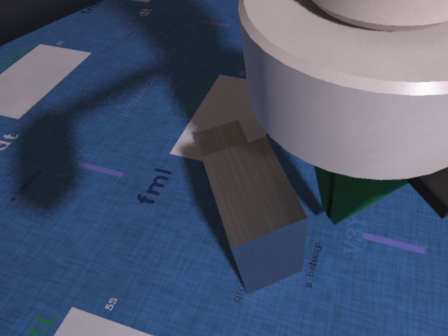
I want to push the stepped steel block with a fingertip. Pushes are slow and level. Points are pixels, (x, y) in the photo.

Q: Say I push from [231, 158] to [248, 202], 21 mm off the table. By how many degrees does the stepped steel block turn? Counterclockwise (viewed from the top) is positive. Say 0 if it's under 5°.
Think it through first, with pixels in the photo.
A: In the photo, it goes mostly down.
The center of mass is at [249, 204]. Projected to the push's height, it's at [250, 208].
The push's line passes through the center of mass.
Pushing down, through the center of mass, slides it with almost no turn.
Answer: 0
